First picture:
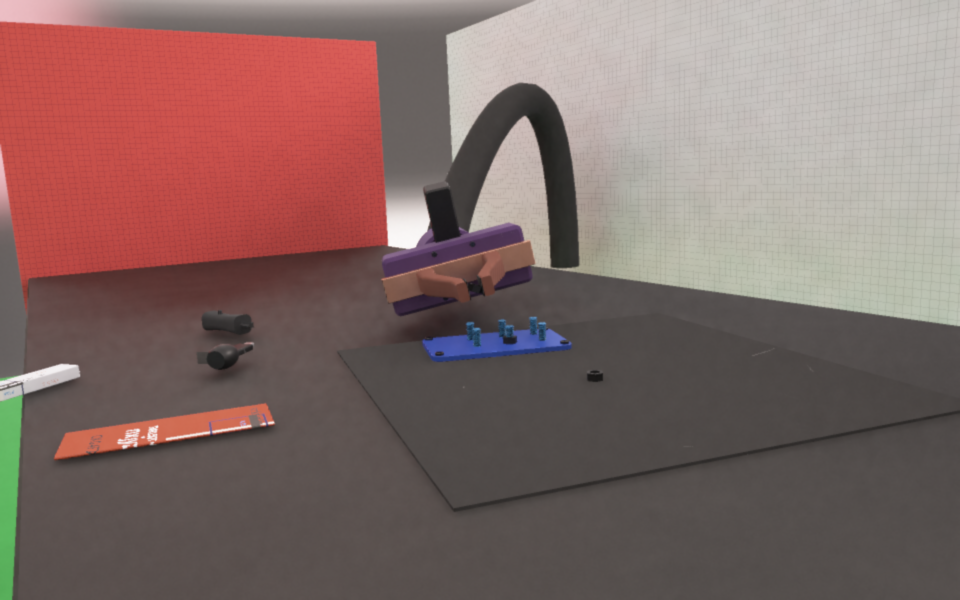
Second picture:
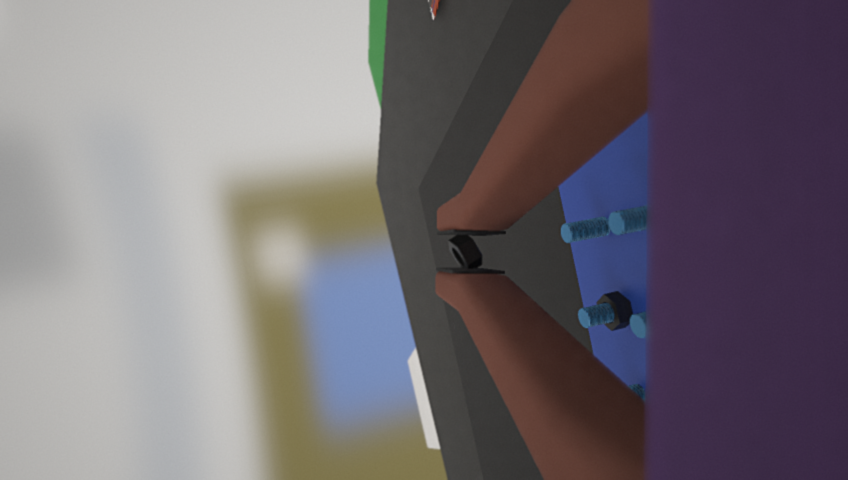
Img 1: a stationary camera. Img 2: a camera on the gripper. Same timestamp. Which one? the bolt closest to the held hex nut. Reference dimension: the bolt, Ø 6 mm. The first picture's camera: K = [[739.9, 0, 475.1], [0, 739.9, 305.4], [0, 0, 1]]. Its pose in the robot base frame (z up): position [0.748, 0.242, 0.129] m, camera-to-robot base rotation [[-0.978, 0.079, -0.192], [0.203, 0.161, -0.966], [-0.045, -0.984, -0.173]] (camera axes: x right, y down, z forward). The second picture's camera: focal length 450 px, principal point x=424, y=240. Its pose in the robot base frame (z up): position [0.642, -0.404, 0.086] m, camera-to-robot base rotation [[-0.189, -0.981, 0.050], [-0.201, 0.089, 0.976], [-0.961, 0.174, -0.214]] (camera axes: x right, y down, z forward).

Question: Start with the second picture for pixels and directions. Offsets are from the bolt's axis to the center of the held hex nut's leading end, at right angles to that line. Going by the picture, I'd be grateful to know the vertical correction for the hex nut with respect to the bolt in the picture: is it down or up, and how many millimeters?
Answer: Down, 0.9 mm
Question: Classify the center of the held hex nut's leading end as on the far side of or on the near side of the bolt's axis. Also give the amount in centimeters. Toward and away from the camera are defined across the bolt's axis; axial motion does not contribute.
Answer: Far side, 0.18 cm
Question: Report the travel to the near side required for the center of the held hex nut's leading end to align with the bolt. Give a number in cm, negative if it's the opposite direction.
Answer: 0.18
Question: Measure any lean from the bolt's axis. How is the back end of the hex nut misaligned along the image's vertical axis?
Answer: Tilted down
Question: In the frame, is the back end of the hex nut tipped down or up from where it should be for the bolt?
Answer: down
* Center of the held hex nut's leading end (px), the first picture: x=473, y=291
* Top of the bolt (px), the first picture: x=476, y=328
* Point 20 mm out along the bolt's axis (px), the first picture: x=475, y=302
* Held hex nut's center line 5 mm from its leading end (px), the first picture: x=476, y=285
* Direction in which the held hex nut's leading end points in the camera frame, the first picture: [-0.31, 0.94, 0.12]
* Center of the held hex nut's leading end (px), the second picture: x=472, y=247
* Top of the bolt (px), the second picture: x=565, y=233
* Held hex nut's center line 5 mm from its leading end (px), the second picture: x=458, y=256
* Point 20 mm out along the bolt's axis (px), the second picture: x=502, y=245
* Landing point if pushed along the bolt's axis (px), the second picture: x=562, y=230
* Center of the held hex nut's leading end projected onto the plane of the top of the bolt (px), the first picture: x=475, y=329
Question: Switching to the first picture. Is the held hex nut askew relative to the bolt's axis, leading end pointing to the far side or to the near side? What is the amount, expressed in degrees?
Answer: Near side, 3°
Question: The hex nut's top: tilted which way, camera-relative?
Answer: Away from the camera.
